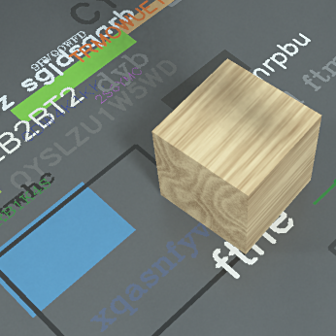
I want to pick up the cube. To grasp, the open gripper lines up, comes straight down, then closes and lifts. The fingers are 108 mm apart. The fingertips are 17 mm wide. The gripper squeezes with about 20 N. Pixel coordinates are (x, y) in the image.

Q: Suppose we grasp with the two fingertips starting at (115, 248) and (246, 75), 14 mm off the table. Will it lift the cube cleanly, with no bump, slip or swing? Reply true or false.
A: true
